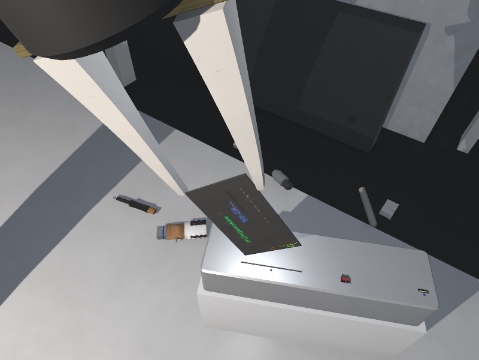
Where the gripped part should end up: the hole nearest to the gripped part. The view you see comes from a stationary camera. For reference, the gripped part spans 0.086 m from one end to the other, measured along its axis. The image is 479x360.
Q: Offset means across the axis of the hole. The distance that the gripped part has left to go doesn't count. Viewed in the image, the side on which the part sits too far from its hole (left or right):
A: Left
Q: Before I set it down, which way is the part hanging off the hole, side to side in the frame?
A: Left
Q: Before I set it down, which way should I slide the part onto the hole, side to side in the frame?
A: Right
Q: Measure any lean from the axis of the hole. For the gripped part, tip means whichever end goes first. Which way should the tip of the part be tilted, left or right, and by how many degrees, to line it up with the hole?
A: Left, 34.3 degrees
